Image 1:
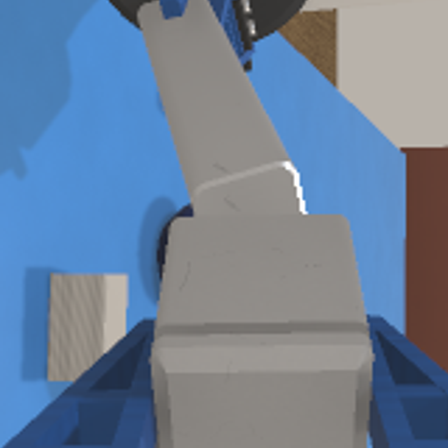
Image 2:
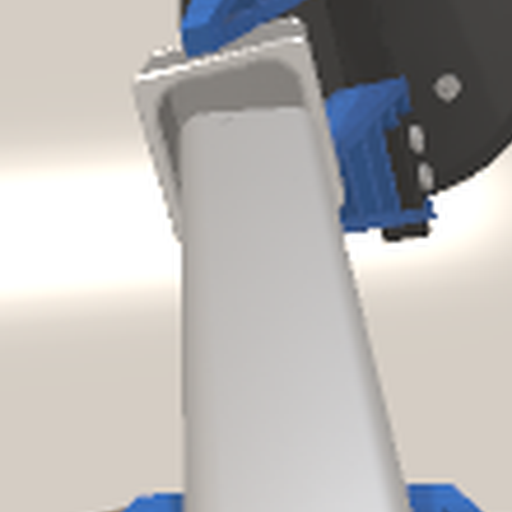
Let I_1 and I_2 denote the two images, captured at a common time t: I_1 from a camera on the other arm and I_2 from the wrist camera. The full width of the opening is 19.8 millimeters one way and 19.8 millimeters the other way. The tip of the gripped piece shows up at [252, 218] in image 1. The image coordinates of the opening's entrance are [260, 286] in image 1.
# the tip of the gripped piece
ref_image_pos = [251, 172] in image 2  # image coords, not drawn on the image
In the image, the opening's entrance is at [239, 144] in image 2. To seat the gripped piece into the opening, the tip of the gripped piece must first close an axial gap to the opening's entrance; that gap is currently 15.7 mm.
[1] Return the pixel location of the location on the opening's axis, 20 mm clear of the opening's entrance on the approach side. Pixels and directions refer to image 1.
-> [259, 213]
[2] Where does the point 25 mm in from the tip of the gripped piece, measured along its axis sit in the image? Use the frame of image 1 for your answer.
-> [224, 147]
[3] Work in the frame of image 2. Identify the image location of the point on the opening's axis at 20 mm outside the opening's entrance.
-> [236, 174]
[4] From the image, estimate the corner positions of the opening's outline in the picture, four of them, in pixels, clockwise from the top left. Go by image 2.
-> [150, 92], [292, 55], [327, 195], [189, 230]
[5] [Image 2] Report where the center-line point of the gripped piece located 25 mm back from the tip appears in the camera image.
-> [261, 260]
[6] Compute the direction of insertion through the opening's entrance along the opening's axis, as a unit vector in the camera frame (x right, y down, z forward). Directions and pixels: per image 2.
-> [0.00, -0.29, 0.96]
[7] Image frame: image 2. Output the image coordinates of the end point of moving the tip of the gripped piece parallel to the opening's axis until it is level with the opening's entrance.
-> [252, 149]
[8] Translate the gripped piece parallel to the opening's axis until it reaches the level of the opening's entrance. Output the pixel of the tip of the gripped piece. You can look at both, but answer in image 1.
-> [252, 277]
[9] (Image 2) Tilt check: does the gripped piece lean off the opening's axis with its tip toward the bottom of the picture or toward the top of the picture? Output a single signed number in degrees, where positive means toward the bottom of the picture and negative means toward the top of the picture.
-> -11
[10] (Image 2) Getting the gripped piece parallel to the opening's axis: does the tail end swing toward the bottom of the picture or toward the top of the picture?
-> up
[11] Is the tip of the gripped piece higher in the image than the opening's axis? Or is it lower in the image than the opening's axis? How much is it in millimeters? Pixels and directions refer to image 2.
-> lower, 0.7 mm
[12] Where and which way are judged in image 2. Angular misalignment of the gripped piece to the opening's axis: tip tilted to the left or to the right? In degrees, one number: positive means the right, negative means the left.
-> -4
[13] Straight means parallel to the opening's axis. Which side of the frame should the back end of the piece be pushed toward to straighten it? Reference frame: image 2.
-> Left
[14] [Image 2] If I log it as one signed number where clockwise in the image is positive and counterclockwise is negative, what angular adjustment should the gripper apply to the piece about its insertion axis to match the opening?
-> -11°
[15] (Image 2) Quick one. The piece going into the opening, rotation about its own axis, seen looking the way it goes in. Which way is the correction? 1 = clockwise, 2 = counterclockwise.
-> 2
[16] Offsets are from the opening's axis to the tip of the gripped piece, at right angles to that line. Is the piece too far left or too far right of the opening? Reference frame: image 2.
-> right
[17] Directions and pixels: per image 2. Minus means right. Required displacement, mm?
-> 1.8 mm
